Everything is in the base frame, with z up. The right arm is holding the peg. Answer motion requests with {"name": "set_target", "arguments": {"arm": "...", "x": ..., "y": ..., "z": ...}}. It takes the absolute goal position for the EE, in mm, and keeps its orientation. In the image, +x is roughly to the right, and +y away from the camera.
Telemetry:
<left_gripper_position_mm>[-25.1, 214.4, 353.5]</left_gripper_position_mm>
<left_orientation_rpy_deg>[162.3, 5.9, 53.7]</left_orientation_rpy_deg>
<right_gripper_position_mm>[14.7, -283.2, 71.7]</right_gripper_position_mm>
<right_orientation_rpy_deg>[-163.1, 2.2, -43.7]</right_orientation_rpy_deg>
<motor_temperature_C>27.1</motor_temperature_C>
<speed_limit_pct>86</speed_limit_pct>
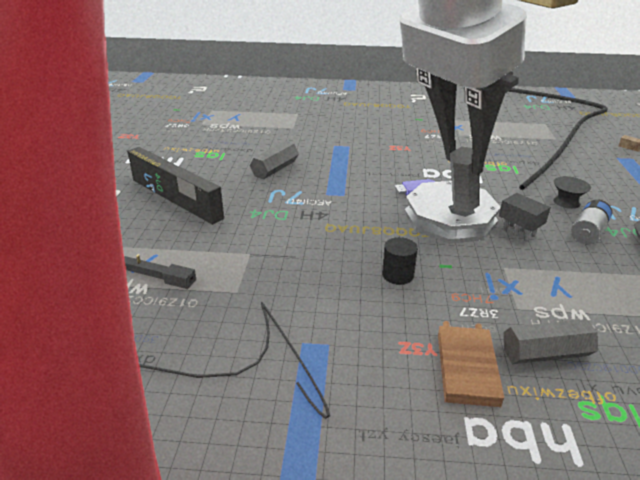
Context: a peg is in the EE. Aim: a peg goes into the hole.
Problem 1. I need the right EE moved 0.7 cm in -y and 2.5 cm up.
{"name": "set_target", "arguments": {"arm": "right", "x": 14.7, "y": -290.2, "z": 96.7}}
